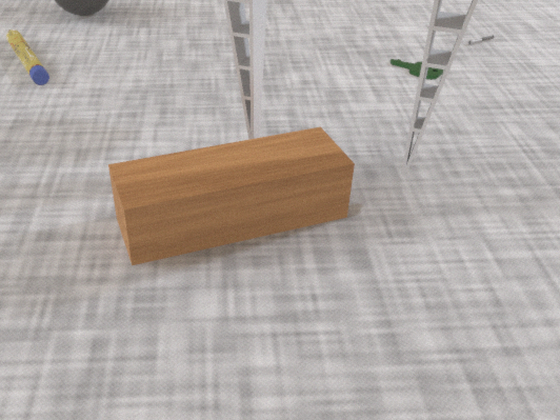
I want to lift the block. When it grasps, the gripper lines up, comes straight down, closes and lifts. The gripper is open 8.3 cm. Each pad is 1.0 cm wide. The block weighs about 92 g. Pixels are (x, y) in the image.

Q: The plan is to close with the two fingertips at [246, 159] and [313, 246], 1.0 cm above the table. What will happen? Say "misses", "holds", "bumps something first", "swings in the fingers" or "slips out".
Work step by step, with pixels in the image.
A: Way in: clear.
The fingers overlap it by 2.4 cm from their tips.
Width at the pads: 4.0 cm
Once gripped, the pads press on it about 5° from head-on.
Weight: about 92 g
Center of mass: [232, 191], 2.3 cm horizontally from the middle of where it's gripped
The pads can hold that.
Answer: holds
